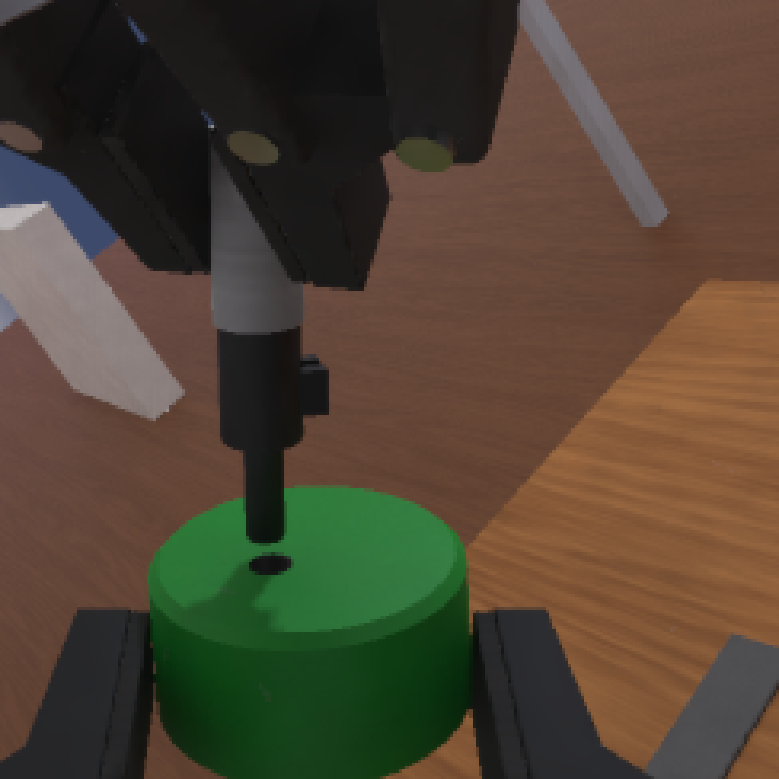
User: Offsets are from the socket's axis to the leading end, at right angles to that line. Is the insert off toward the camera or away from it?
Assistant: away

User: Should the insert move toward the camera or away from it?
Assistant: toward

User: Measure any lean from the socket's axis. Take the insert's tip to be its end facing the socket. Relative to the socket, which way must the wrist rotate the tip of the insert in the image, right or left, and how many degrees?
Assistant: Right, 2 degrees
